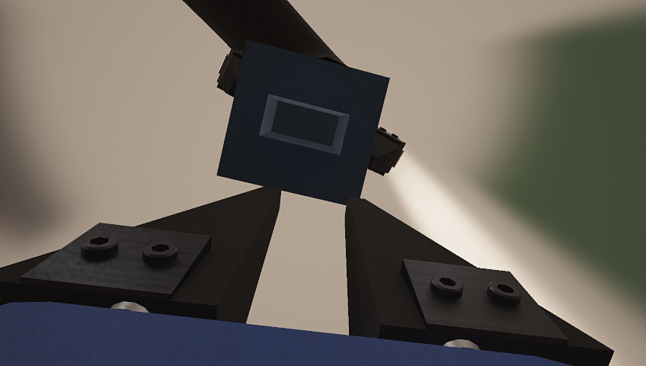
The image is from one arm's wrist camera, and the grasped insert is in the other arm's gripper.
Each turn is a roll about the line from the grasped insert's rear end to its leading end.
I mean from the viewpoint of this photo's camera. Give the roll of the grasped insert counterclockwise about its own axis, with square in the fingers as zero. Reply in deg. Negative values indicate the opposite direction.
14
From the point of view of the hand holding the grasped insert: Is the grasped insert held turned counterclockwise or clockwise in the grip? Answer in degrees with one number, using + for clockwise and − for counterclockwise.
14
